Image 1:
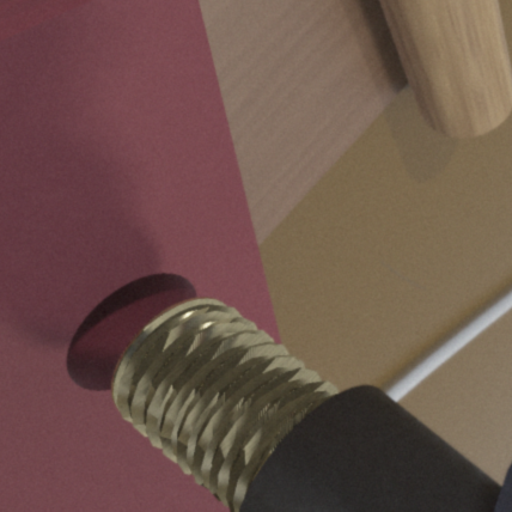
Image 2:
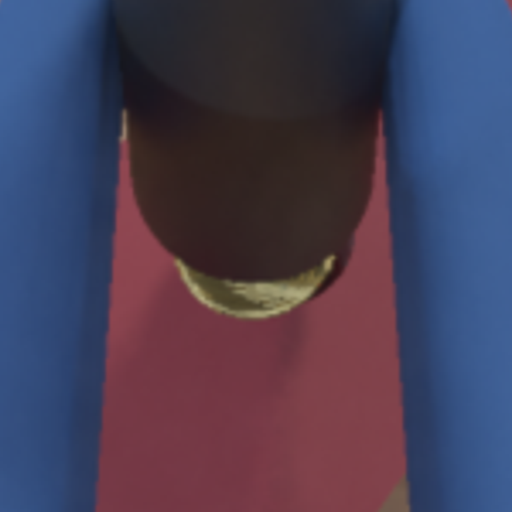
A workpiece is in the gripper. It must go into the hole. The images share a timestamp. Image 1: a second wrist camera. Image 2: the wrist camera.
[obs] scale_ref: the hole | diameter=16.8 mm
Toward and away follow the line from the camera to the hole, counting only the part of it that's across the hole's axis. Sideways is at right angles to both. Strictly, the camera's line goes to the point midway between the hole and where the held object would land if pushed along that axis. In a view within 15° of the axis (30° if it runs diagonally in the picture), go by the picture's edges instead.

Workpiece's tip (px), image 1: [172, 355]
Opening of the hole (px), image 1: [135, 332]
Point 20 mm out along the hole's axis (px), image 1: [240, 435]
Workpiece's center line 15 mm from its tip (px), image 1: [263, 430]
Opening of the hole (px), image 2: [274, 227]
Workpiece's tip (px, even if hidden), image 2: [252, 240]
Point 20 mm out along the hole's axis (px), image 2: [291, 166]
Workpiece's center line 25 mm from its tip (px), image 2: [252, 157]
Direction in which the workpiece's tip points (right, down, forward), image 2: [0.00, 0.37, 0.93]
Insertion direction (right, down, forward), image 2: [-0.07, 0.36, 0.93]
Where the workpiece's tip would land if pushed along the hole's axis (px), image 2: [246, 265]
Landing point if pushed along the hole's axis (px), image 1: [123, 308]
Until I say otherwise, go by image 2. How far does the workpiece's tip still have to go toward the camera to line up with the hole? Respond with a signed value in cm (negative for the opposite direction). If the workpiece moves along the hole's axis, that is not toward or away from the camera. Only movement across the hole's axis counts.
-0.5
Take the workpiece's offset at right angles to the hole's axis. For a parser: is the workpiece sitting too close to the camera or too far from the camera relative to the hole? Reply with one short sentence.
It is too close to the camera.
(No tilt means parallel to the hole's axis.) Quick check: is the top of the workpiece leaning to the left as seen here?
Yes.
